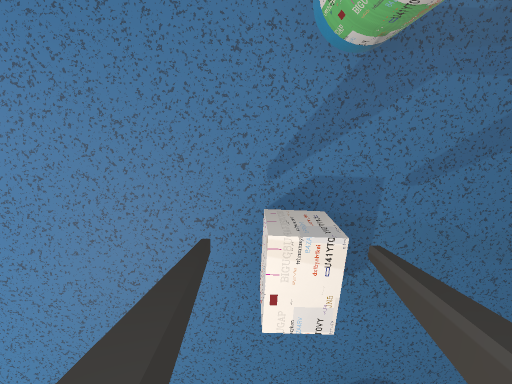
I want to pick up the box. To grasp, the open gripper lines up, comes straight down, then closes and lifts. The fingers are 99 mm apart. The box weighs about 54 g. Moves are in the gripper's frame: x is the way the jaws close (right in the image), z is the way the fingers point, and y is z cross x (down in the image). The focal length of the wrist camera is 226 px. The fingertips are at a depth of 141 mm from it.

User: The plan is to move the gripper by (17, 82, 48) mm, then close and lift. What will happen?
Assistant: The fingers miss it, and close on air.

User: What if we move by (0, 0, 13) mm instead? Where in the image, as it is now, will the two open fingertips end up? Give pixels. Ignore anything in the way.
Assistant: (214, 235) and (358, 241)

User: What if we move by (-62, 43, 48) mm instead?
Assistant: (148, 260) and (263, 264)
